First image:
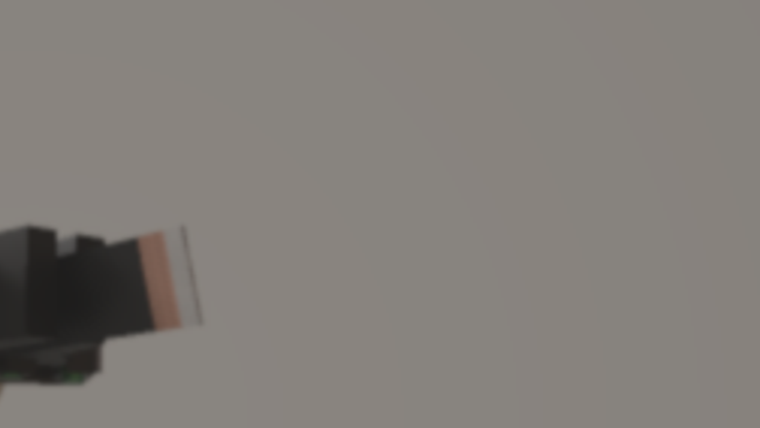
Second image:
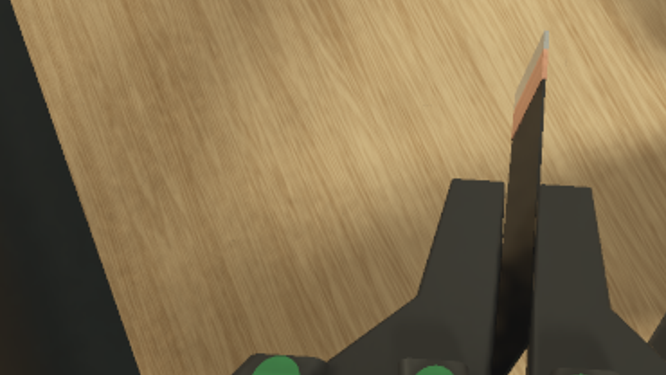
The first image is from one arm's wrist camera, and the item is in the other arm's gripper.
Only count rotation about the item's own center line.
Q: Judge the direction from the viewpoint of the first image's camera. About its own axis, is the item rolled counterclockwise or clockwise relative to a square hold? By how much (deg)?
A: 15° counterclockwise

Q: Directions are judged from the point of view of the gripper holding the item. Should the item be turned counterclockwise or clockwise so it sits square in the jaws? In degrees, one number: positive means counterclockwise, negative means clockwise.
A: +15

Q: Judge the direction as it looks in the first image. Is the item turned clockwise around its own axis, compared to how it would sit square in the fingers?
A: No
